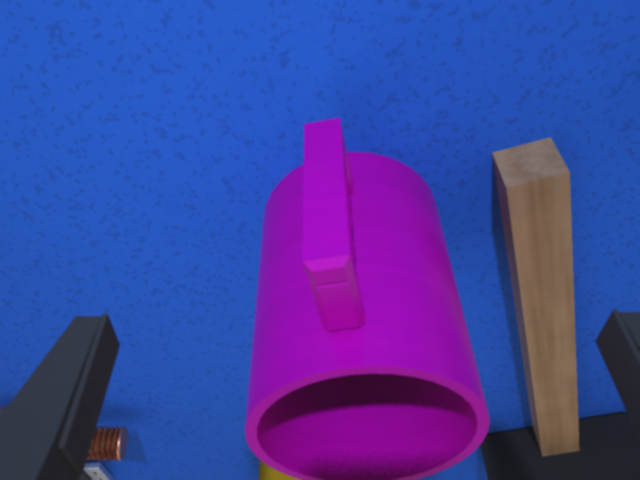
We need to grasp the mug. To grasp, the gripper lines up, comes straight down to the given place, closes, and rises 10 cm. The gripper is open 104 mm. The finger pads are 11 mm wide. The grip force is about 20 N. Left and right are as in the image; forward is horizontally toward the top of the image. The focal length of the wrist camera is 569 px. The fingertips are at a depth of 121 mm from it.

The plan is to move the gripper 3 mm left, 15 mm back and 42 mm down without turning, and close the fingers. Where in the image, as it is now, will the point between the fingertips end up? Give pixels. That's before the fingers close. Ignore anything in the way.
(336, 241)

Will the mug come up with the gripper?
Yes.
